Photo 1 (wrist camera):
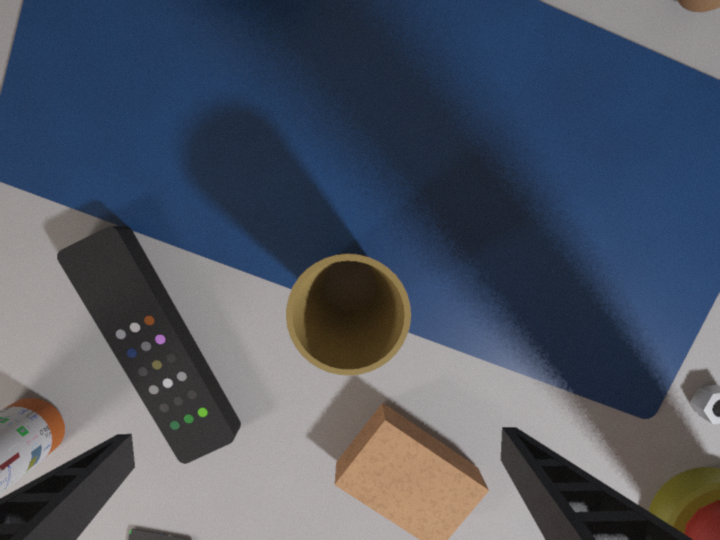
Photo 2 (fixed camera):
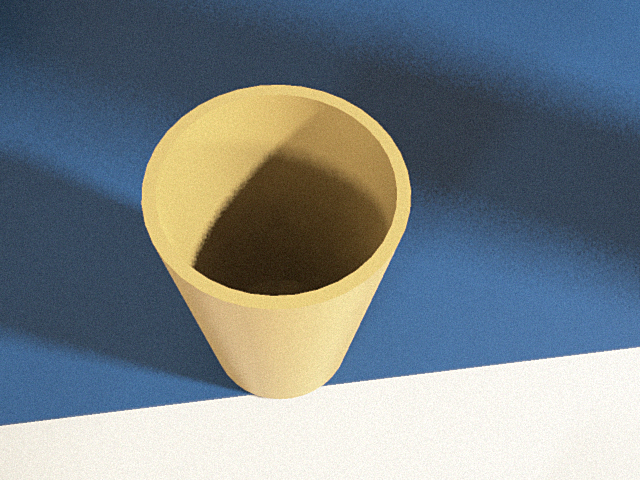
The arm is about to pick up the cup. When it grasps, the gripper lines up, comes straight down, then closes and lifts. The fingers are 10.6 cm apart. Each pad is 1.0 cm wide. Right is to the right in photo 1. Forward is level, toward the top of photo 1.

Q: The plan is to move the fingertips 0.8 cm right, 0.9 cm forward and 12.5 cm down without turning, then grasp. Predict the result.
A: It's held firmly, and lifts cleanly.
